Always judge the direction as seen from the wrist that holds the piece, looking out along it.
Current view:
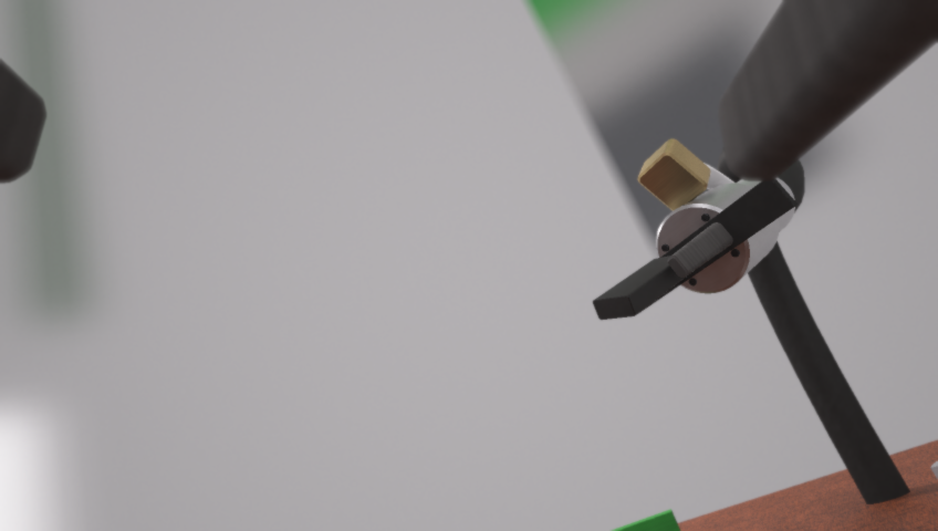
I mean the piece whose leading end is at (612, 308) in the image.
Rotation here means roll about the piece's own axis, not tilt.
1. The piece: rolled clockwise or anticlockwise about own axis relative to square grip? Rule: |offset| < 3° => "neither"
Anticlockwise
